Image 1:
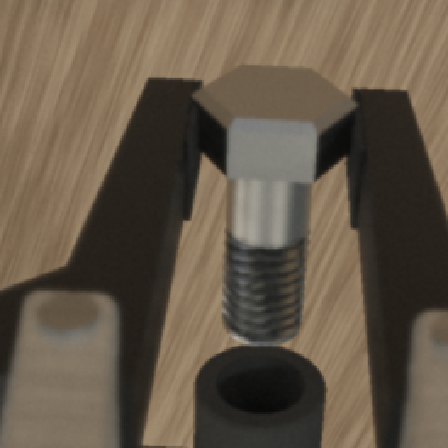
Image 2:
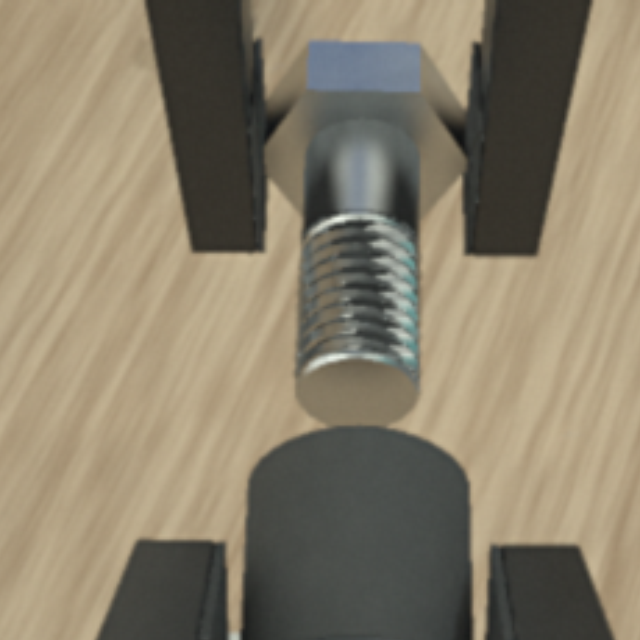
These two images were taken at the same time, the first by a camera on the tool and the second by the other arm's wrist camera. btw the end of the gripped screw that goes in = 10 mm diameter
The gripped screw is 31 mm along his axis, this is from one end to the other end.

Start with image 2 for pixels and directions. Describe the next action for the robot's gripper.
It's lined up and straight, so push it straight in.
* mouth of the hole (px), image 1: (260, 383)
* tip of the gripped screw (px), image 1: (261, 322)
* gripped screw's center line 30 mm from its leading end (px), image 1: (274, 97)
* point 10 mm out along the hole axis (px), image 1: (263, 318)
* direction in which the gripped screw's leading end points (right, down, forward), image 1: [-0.05, 0.87, 0.49]
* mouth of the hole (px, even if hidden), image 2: (358, 489)
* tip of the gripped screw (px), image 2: (357, 395)
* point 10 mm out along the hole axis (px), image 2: (360, 381)
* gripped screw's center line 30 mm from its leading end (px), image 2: (363, 112)
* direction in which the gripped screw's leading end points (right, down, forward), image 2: [-0.01, 0.88, -0.48]
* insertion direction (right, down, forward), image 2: [-0.01, 0.88, -0.48]
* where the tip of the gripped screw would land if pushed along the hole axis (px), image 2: (355, 492)
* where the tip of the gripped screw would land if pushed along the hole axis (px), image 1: (259, 380)
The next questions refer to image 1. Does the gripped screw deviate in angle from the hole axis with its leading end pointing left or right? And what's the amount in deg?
left, 0.5 deg
